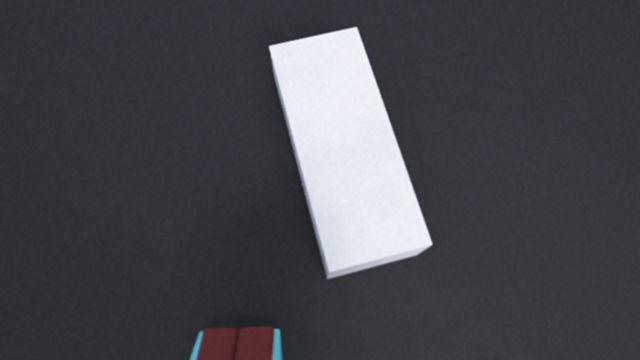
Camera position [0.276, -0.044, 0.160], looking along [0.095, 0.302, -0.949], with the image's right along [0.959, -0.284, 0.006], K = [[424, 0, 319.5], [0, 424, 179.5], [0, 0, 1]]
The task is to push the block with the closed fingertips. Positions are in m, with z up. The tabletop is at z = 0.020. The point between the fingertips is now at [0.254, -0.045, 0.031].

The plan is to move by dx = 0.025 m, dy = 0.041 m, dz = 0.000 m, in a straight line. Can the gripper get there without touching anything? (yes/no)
no

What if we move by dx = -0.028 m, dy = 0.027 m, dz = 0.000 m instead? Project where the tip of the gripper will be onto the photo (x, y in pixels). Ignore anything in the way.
[128, 281]

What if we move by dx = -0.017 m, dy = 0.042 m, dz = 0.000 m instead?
[158, 224]
